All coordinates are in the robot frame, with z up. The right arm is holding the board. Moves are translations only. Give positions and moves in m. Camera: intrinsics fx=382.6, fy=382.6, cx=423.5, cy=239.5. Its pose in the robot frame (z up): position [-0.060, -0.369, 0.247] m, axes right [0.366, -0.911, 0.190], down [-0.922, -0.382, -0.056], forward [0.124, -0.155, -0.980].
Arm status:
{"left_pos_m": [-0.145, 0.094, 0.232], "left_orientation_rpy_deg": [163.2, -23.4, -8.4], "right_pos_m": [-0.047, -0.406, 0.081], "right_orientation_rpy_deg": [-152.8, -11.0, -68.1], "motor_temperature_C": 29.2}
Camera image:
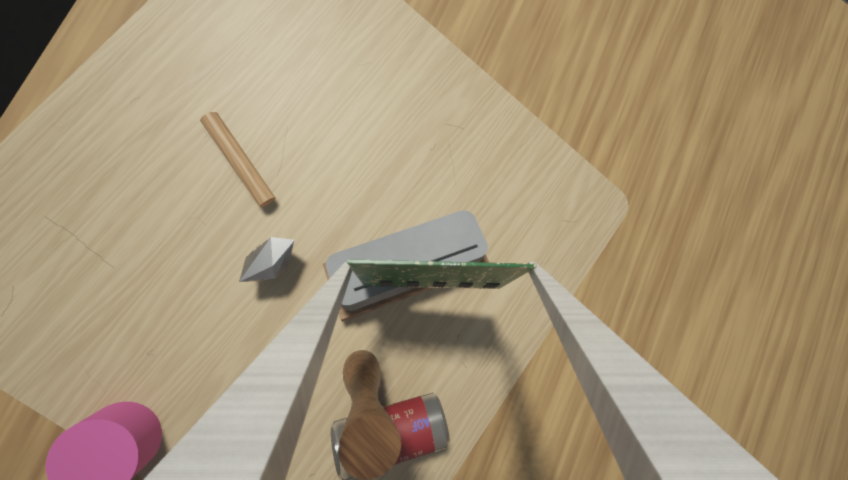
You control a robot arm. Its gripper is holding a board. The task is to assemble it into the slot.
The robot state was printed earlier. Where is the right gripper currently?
[-0.047, -0.406, 0.081]
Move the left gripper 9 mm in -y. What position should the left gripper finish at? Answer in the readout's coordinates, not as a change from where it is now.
[-0.145, 0.085, 0.232]
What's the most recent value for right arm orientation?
[-152.8, -11.0, -68.1]
